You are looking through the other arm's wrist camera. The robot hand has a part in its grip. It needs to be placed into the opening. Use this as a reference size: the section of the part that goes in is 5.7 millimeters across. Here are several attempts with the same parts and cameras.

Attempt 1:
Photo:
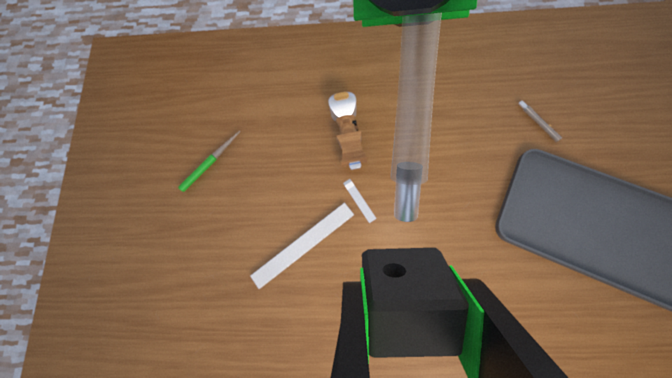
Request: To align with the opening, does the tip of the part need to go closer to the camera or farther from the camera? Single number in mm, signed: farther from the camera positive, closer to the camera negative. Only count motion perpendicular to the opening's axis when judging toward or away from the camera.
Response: 0.1

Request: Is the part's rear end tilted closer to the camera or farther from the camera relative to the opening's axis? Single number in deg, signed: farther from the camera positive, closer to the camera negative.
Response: -1

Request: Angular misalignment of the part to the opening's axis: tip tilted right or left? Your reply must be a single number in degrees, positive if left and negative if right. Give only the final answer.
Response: 2

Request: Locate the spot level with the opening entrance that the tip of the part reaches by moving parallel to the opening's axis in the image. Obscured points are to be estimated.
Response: (403, 271)

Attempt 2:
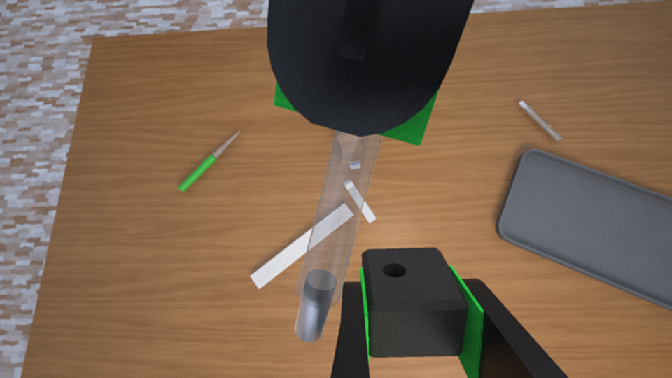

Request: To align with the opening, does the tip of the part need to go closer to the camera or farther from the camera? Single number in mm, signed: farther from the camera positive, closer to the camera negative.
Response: 21.5

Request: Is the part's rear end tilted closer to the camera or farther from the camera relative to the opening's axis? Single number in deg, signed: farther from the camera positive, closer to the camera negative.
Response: -1

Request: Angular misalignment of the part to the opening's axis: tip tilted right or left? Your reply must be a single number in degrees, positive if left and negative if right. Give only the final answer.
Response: 15

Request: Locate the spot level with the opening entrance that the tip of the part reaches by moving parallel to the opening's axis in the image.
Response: (309, 336)

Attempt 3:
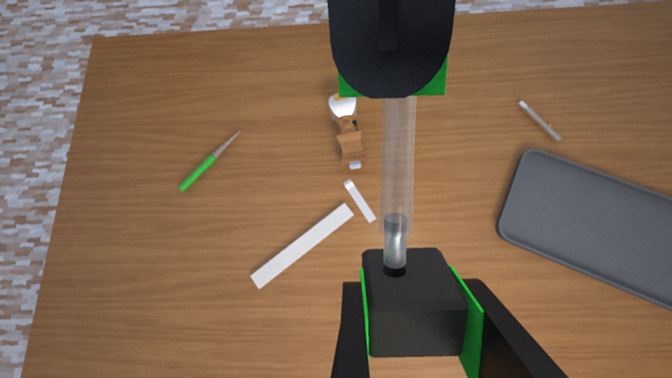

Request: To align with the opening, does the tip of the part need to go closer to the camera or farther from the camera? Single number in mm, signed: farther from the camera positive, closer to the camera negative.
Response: 0.0

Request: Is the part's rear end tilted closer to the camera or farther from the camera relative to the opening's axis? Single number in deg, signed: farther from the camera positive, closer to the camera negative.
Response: 0

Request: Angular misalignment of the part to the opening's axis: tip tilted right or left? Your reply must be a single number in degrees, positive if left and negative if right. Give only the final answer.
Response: 0

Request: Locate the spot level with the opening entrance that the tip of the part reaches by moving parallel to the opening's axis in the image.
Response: (394, 270)
